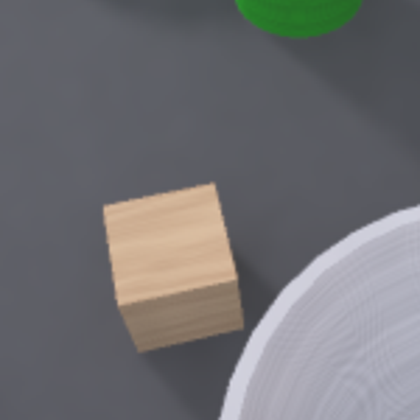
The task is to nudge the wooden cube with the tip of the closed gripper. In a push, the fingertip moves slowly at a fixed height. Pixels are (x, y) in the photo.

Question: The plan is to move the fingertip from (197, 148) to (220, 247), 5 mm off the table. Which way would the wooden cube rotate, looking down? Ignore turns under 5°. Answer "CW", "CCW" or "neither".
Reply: CW

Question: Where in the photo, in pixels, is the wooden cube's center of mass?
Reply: (175, 269)

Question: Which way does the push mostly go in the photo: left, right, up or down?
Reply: down
